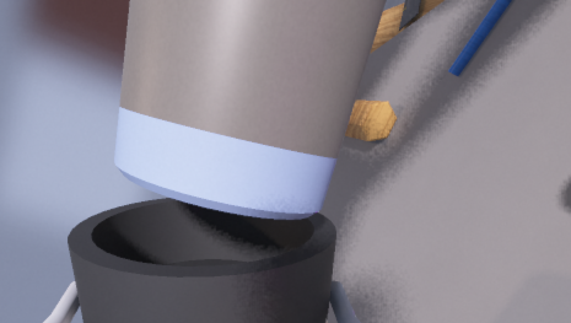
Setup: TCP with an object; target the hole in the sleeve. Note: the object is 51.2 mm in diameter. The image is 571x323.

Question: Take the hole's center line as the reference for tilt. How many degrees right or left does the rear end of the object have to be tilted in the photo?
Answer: 13° left.
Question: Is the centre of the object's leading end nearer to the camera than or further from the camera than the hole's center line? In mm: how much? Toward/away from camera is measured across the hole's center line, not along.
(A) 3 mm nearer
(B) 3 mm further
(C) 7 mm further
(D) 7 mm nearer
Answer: D
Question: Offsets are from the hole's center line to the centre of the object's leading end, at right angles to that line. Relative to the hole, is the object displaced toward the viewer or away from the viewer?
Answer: Toward the viewer
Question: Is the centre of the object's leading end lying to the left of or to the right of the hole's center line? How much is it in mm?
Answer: 4 mm right
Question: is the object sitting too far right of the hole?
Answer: yes
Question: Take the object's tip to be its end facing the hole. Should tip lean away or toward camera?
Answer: away
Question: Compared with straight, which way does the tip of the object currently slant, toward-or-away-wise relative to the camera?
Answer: Toward the camera
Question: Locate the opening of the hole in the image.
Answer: (204, 224)
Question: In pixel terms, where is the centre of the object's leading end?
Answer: (219, 189)
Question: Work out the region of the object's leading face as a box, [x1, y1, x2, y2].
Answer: [122, 165, 310, 219]
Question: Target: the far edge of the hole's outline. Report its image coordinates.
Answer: (204, 199)
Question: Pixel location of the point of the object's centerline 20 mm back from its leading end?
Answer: (236, 103)
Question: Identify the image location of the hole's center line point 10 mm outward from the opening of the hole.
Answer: (202, 188)
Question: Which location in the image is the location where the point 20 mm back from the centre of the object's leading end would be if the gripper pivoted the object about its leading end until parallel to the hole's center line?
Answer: (217, 101)
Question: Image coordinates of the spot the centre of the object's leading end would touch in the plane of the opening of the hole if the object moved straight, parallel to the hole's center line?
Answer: (220, 231)
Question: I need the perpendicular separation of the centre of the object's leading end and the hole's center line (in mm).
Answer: 8
